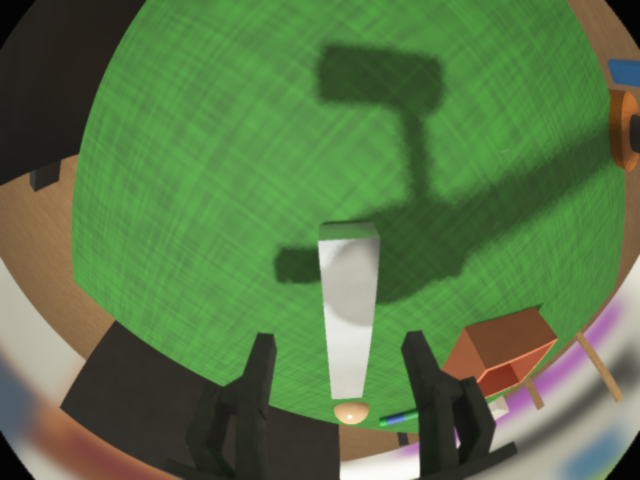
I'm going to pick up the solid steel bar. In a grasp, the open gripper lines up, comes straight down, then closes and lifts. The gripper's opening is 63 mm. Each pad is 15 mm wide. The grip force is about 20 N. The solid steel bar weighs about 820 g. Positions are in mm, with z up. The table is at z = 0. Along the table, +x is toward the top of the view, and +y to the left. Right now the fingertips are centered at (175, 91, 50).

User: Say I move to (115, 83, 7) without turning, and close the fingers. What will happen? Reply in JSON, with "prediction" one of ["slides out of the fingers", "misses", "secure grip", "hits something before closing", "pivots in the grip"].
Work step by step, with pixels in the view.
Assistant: Open fingertips: (303, 345) and (382, 344)
Their height above the table: 7 mm
Way in: clear.
The fingers overlap it by 12 mm from their tips.
Width at the pads: 31 mm
Once gripped, the pads press on it head-on.
Weight: about 820 g
Center of mass: (347, 340), 11 mm horizontally from the middle of where it's gripped
The pads can hold that.
Answer: {"prediction": "secure grip"}

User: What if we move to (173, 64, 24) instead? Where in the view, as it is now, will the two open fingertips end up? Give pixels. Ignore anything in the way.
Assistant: (330, 310) and (433, 305)

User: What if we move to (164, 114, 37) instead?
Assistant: (242, 333) and (353, 337)

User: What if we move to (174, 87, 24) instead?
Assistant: (289, 308) and (398, 307)

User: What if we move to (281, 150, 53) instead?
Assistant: (103, 124) and (255, 82)

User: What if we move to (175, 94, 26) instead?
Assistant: (276, 309) and (388, 309)

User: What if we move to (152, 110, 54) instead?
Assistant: (247, 370) and (362, 374)

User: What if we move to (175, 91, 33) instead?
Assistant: (280, 318) and (395, 317)

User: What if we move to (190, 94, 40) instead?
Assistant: (267, 307) and (399, 306)
